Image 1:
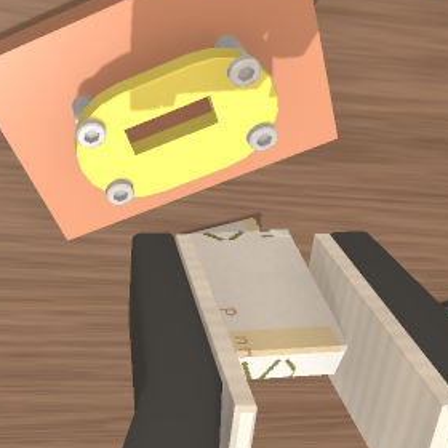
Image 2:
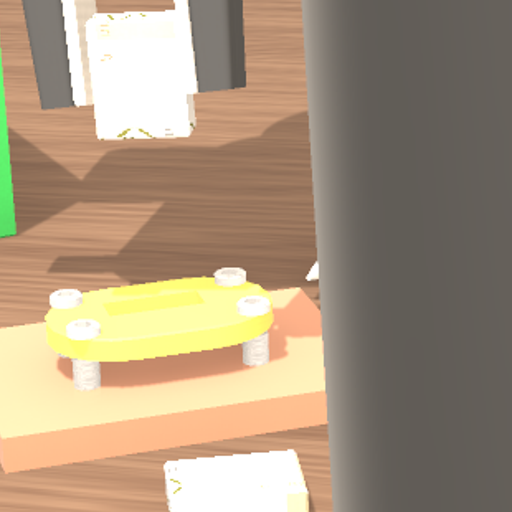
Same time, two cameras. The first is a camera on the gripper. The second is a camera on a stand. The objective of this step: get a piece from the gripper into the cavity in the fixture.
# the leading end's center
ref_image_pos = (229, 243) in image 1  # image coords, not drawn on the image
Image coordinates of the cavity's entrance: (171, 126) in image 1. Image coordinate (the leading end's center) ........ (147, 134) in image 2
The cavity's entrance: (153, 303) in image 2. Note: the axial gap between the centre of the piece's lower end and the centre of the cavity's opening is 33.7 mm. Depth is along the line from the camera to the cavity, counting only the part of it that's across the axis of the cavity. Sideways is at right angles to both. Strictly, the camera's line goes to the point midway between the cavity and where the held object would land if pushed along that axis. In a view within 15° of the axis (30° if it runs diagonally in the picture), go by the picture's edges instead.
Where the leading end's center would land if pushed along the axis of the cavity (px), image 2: (158, 303)
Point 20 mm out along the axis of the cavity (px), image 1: (199, 188)
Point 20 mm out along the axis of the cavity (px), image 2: (147, 203)
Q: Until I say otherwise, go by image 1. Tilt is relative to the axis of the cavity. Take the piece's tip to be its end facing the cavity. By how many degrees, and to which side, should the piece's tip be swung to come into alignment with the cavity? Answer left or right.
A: 1.8 degrees, left
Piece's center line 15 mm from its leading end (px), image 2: (139, 56)
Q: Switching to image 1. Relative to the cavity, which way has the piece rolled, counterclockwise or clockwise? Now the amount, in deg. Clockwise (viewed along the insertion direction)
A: 23.4° clockwise
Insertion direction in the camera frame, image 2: [0.04, 0.95, 0.30]
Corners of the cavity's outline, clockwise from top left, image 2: (102, 303), (196, 290), (205, 303), (109, 316)
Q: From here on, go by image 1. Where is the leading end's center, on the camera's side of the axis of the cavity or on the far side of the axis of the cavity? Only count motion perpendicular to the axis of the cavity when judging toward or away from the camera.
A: Far side
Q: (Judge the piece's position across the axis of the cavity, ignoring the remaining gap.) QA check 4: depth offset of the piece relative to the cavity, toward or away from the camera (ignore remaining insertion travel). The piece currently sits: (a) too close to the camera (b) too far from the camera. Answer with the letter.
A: b
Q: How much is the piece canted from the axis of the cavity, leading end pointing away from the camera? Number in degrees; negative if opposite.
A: 0.0
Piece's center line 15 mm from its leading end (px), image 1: (260, 318)
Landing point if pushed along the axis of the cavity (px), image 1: (175, 127)
